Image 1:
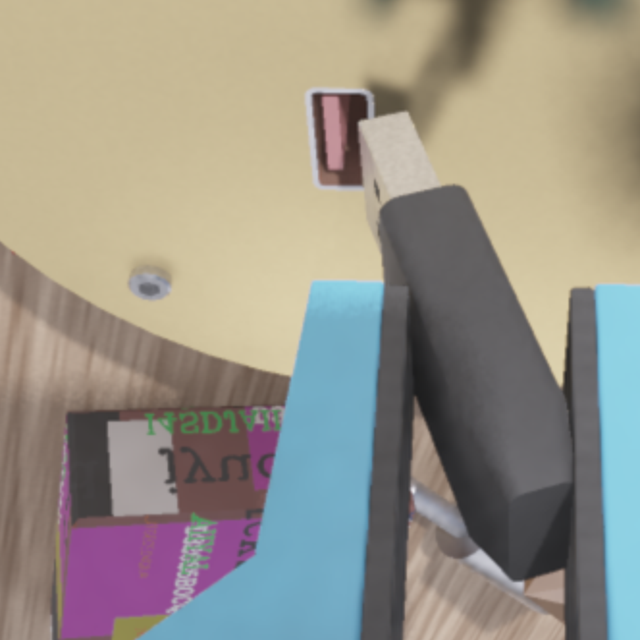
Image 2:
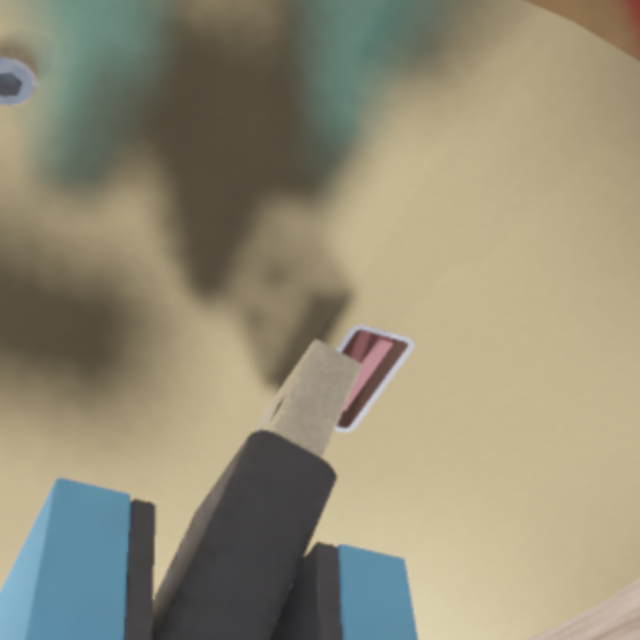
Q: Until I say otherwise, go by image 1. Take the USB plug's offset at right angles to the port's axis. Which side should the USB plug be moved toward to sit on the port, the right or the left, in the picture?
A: left
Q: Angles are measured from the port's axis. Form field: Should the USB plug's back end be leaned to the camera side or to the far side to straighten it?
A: The back end should be leaned 9° to the far side.
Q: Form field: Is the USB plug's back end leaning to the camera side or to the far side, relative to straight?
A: The back end leans 9° to the camera side.
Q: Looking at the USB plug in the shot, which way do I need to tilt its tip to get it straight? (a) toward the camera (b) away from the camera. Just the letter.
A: a
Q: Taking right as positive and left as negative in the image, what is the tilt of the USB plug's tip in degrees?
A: -18°
